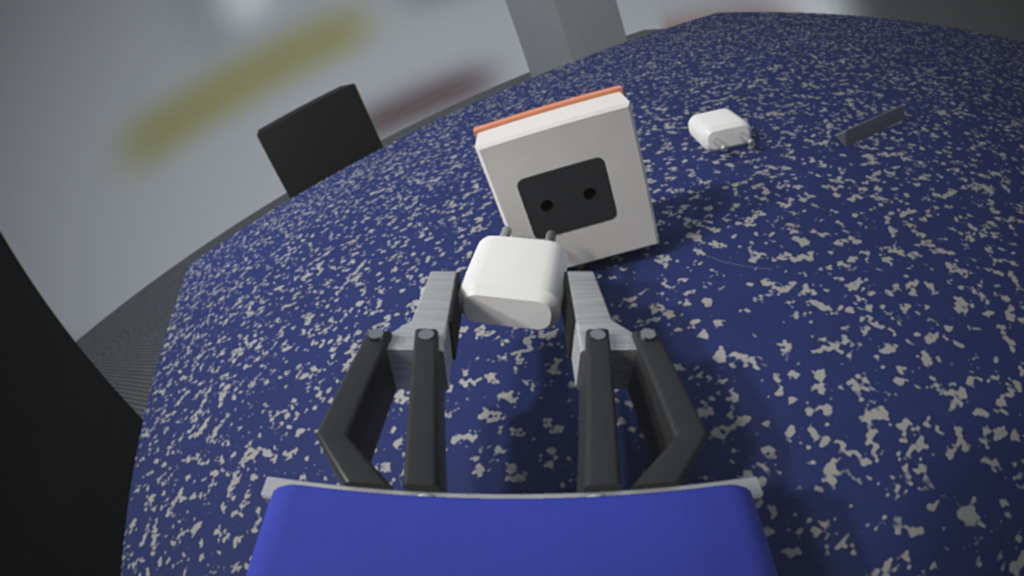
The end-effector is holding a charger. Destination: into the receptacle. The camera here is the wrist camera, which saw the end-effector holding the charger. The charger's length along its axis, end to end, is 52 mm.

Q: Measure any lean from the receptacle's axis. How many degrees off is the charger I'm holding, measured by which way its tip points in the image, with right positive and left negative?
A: 11°

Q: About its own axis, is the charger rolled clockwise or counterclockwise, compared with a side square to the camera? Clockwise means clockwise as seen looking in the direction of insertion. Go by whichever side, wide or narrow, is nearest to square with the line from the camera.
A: counterclockwise

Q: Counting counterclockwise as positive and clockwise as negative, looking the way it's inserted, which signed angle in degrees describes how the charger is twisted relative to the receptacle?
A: -18°

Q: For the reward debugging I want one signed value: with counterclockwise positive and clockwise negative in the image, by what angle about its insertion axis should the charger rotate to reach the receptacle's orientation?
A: 18°

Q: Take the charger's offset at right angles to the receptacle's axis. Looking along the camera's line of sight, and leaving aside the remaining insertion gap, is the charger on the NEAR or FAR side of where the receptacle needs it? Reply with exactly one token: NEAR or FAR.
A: FAR

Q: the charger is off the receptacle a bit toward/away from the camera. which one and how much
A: away, 9.5 mm

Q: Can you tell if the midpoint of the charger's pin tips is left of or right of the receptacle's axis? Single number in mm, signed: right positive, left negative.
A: -18.5

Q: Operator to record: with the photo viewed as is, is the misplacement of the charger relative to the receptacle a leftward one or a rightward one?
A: Leftward

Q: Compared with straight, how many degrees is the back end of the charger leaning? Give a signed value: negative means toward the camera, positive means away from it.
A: +2°
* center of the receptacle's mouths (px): (568, 199)
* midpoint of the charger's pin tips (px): (529, 231)
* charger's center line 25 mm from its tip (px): (519, 265)
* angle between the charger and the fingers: 11°
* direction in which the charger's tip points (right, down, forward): [0.18, -0.61, 0.77]
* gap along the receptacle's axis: 5.5 mm
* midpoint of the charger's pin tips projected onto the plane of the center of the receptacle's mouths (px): (529, 225)
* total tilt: 11°
